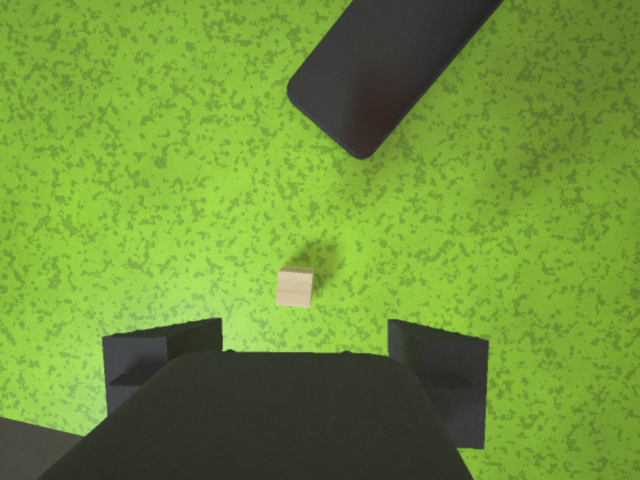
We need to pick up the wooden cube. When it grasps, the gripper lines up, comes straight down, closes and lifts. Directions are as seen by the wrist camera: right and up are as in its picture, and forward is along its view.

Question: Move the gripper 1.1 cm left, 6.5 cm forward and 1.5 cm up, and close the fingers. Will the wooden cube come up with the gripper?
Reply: Yes.

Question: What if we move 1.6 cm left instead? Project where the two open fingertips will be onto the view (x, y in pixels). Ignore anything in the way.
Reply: (189, 333) and (354, 334)

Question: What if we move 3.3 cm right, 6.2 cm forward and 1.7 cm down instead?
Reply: (301, 327) and (413, 328)
